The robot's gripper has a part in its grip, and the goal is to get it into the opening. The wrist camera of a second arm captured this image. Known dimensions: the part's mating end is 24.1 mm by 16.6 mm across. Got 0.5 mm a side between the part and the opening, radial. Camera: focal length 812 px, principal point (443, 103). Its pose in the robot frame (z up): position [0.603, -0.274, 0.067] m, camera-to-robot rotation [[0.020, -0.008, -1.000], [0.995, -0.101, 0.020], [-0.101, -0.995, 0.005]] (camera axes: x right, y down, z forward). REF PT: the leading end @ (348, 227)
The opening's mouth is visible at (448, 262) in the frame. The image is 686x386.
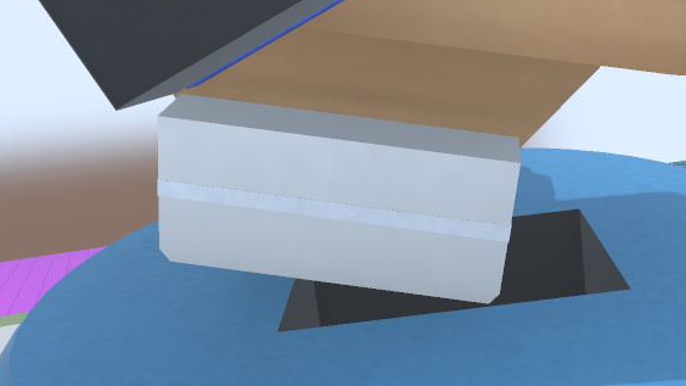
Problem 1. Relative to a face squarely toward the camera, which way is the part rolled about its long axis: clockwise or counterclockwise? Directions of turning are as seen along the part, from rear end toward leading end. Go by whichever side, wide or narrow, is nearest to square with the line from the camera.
clockwise
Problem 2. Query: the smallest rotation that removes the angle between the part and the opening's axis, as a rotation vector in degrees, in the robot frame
[12, -10, -3]
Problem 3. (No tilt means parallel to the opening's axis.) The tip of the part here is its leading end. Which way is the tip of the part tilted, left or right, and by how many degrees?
Left, 12 degrees
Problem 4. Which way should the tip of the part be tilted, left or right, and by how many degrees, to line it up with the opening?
Right, 12 degrees
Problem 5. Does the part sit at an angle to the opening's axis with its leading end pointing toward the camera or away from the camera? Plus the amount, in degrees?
away, 11 deg
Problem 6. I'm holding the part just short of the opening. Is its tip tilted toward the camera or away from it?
Away from the camera.
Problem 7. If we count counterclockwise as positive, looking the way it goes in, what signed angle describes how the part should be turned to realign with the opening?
6°
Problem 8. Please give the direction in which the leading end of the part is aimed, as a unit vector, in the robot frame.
[-0.36, -0.20, -0.91]
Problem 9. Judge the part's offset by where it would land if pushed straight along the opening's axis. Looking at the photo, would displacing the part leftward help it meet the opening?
No
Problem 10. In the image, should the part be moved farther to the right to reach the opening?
Yes
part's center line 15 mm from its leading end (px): (362, 49)
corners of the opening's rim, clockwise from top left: (307, 241), (579, 208), (631, 289), (277, 332)
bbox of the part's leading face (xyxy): [170, 167, 490, 303]
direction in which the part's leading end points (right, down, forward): [-0.11, 0.93, 0.35]
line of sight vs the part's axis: 60 deg
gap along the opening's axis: 0.39 cm
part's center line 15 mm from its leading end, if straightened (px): (322, 42)
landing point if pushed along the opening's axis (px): (354, 273)
